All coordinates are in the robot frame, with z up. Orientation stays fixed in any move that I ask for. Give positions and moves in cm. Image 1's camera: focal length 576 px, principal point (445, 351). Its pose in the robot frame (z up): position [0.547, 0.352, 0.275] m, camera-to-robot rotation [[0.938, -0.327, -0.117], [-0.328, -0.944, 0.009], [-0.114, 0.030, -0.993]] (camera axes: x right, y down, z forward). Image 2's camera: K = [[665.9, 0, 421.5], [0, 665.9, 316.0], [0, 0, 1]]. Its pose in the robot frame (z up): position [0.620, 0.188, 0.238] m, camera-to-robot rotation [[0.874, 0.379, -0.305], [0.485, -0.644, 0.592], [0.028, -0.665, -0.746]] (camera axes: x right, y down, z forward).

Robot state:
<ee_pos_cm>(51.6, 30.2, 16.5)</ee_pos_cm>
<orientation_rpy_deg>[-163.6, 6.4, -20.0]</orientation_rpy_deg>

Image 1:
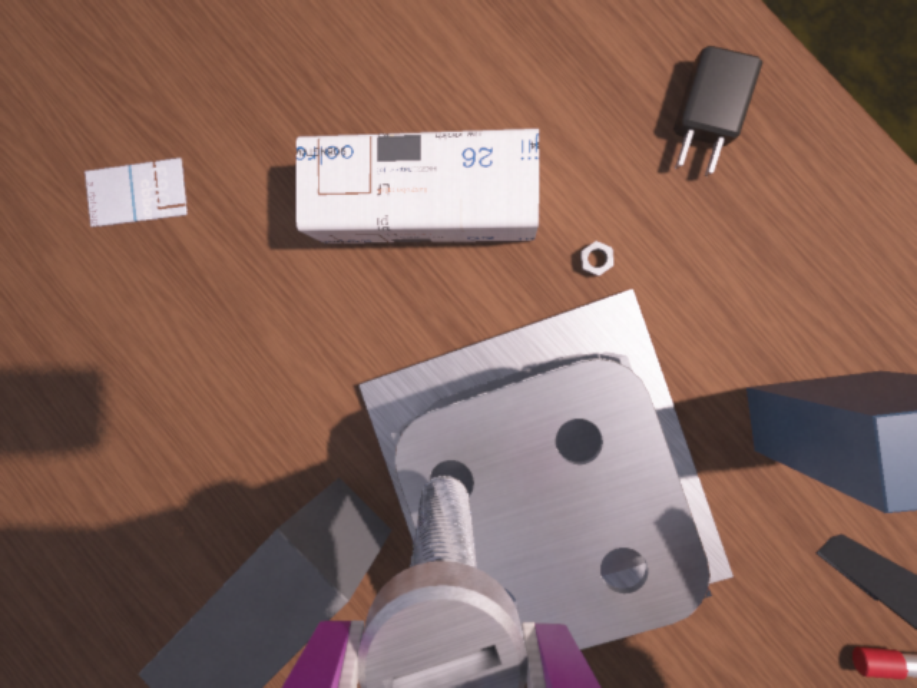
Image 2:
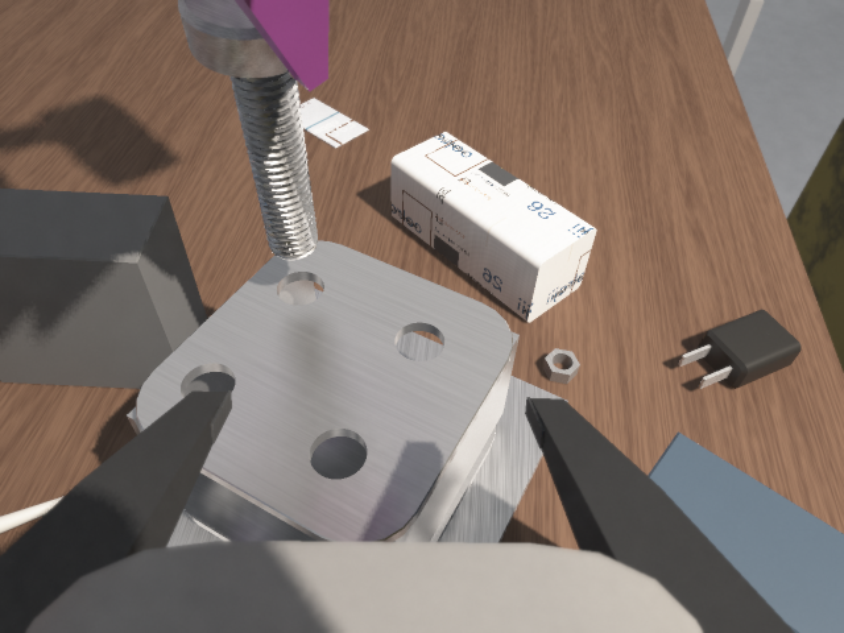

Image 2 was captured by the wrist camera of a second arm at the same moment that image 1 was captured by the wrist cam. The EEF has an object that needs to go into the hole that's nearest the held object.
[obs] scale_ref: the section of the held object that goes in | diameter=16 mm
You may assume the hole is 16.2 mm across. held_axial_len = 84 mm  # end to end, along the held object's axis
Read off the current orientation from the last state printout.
[-163.6, 6.4, -20.0]
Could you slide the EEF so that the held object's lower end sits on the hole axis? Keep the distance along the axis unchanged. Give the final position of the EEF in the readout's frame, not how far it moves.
(51.6, 30.2, 16.5)
